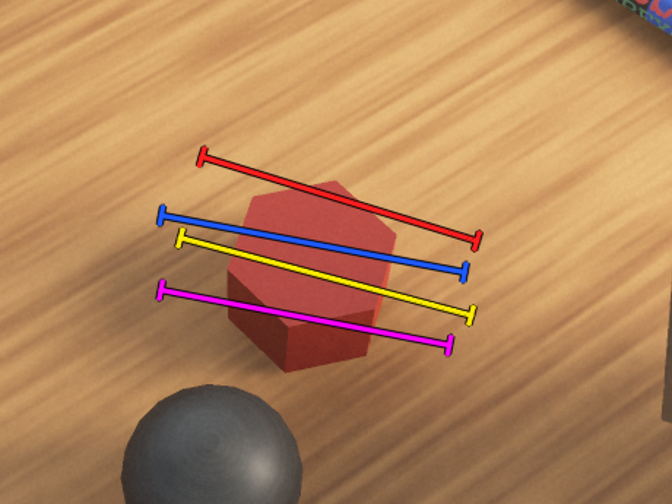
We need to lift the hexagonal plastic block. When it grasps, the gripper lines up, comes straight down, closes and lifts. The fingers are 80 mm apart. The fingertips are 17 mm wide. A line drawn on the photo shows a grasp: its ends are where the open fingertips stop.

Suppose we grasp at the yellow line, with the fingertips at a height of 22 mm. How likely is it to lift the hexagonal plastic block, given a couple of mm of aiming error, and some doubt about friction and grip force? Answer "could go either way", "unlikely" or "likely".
likely
